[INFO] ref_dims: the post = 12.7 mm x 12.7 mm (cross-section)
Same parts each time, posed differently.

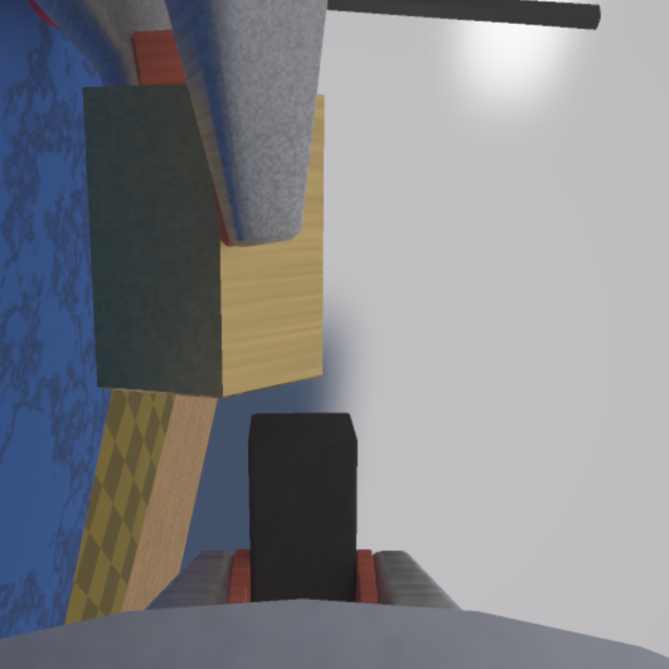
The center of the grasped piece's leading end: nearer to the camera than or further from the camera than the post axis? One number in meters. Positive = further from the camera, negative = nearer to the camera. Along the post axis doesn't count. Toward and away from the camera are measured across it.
-0.004
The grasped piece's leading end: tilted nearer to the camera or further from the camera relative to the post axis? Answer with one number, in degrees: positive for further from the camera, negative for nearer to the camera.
0
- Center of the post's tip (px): (301, 427)
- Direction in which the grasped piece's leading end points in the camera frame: [0.00, 0.98, 0.20]

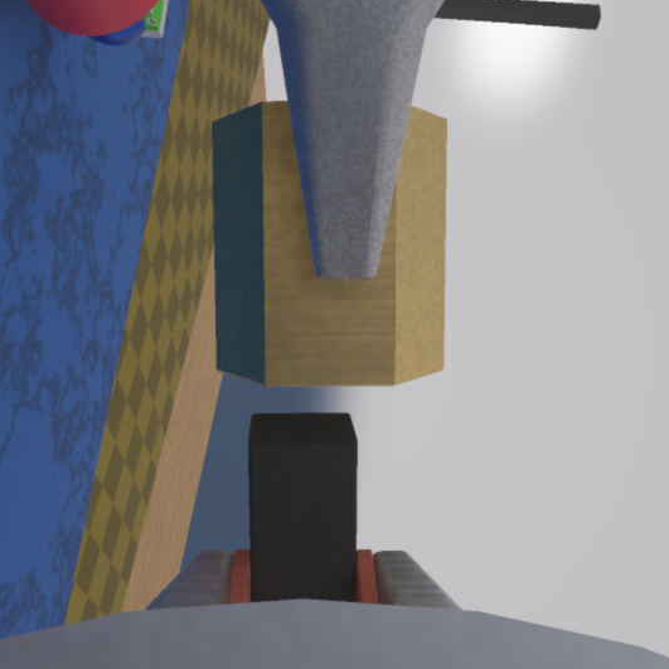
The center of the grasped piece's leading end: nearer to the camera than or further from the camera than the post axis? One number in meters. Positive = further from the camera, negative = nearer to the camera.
0.000
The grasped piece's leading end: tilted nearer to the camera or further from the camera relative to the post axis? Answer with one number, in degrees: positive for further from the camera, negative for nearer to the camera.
-5
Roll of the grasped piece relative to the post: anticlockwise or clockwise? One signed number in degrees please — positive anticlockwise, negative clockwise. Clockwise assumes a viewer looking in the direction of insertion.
-3
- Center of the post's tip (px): (301, 427)
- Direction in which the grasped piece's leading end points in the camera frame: [0.01, 0.99, 0.11]

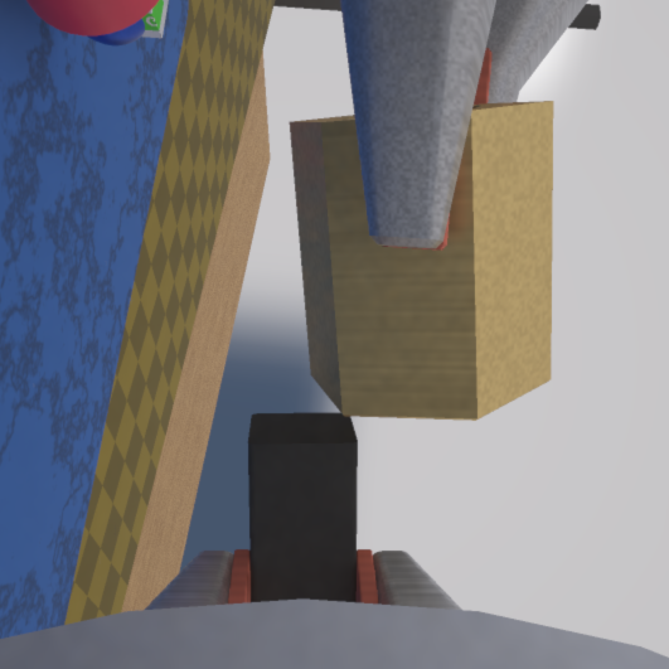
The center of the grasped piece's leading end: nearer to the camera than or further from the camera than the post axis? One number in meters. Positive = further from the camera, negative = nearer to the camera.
-0.004
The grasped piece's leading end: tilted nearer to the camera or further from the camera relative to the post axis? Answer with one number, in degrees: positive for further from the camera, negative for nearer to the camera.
6
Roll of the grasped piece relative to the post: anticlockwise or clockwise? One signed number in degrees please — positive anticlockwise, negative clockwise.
-18
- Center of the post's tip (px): (301, 427)
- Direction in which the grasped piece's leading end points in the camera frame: [0.08, 0.95, 0.30]

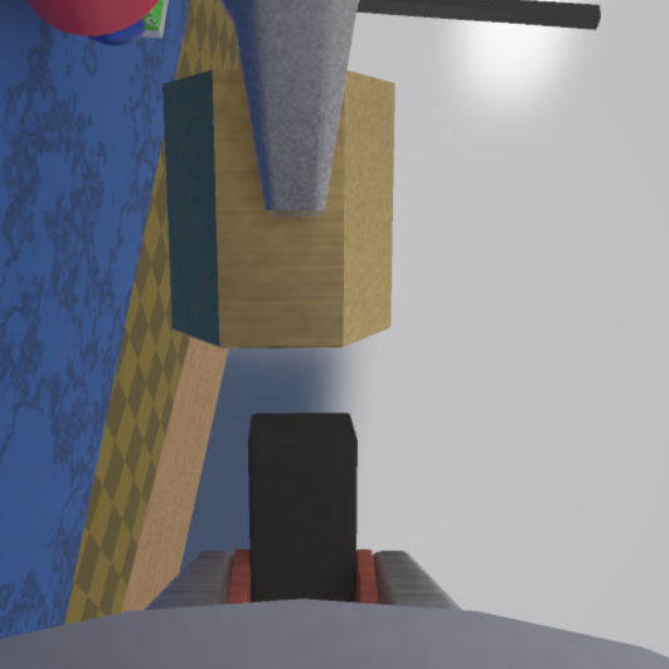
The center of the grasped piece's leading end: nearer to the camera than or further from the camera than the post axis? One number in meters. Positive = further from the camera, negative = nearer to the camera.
0.005
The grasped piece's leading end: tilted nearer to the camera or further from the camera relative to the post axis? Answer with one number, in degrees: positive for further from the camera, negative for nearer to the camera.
0
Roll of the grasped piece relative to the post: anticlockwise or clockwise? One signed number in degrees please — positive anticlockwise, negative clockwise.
0
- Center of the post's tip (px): (301, 427)
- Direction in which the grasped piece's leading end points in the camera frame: [0.00, 0.98, 0.20]

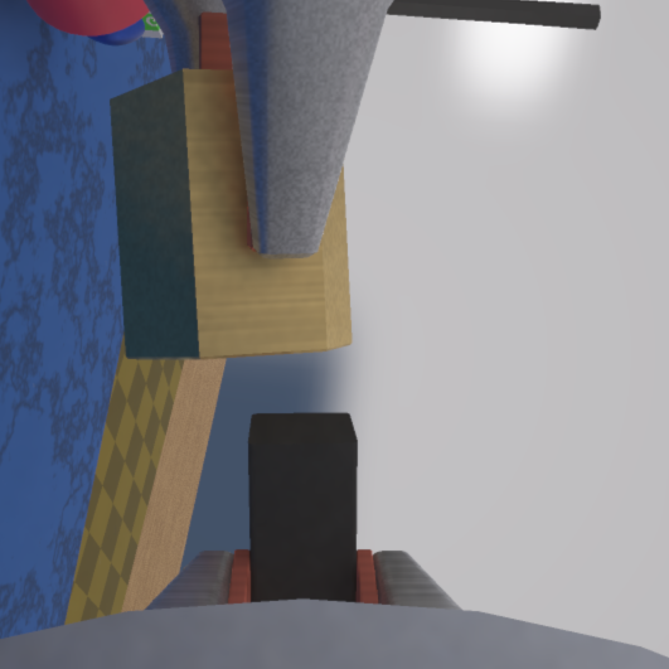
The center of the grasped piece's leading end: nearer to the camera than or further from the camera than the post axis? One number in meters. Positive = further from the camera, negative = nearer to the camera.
0.000
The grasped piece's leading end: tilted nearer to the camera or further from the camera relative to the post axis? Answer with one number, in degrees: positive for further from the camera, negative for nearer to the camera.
-9
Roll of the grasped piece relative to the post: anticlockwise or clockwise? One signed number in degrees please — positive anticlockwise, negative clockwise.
14
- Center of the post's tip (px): (301, 427)
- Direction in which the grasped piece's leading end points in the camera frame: [0.05, 1.00, 0.05]

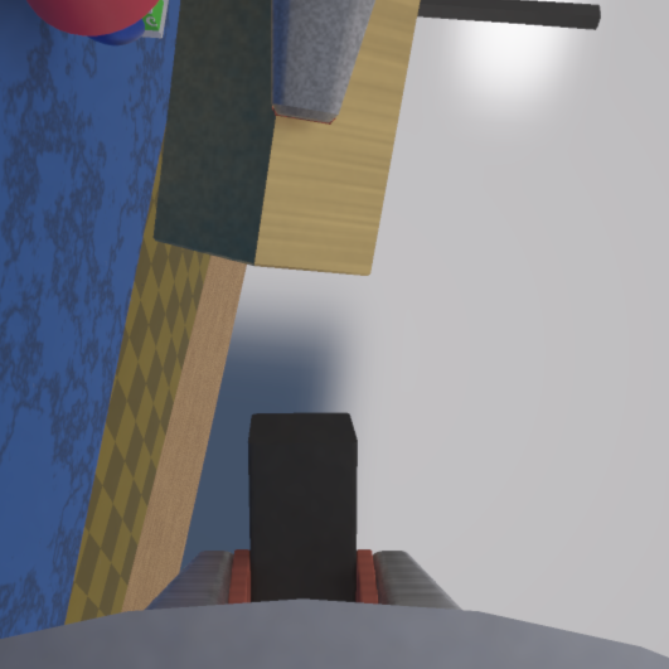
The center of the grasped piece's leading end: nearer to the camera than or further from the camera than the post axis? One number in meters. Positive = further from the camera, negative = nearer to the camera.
0.000
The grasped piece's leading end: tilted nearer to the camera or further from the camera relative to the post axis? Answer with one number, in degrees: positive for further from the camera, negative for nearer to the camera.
2
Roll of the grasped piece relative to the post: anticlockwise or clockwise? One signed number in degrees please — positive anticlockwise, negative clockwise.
26
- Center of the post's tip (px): (301, 427)
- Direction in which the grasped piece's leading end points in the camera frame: [-0.16, 0.96, 0.23]

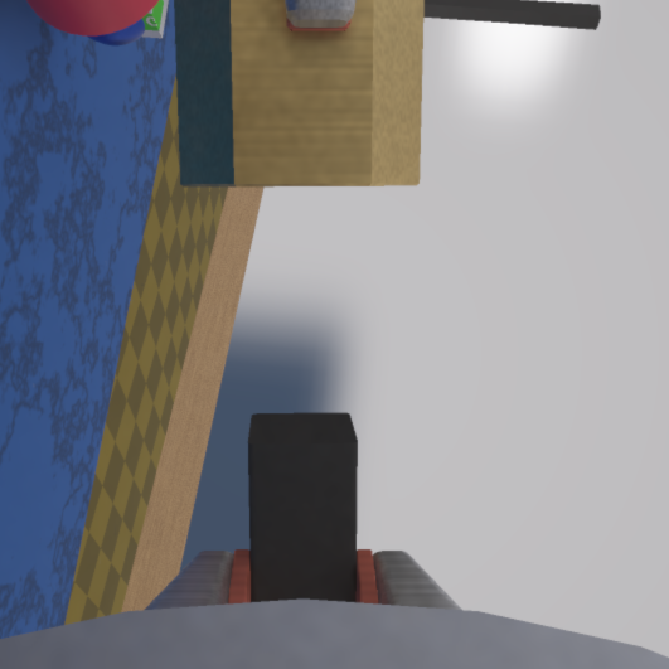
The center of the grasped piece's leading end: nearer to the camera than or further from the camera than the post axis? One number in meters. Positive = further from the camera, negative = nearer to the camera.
0.000
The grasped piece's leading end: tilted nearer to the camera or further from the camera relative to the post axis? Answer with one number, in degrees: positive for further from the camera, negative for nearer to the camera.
0
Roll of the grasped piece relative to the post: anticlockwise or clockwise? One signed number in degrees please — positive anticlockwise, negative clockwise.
0
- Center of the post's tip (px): (301, 427)
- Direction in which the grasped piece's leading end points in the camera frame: [0.00, 0.98, 0.20]

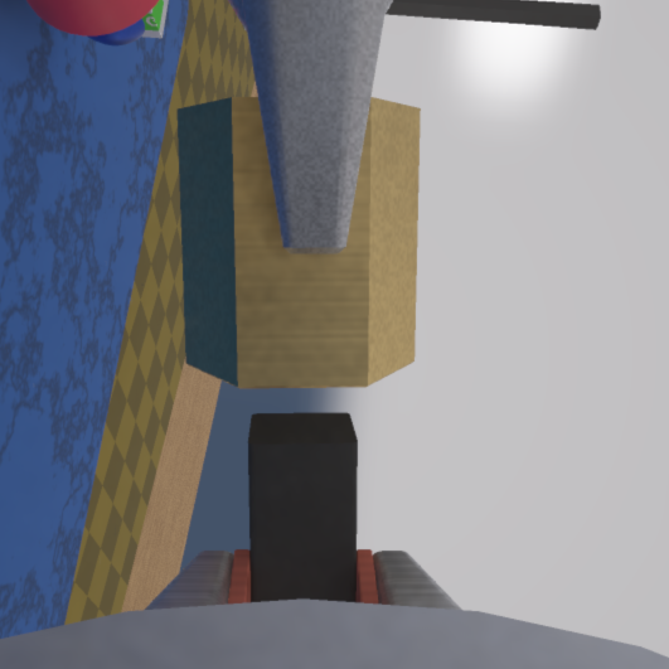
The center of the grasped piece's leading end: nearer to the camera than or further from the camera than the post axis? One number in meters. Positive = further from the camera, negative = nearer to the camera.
0.000
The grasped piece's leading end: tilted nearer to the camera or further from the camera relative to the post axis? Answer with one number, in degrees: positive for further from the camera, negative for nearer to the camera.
0
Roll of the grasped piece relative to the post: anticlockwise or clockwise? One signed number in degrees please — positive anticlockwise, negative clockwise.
0
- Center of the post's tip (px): (301, 427)
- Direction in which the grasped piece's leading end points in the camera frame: [0.01, 0.98, 0.20]
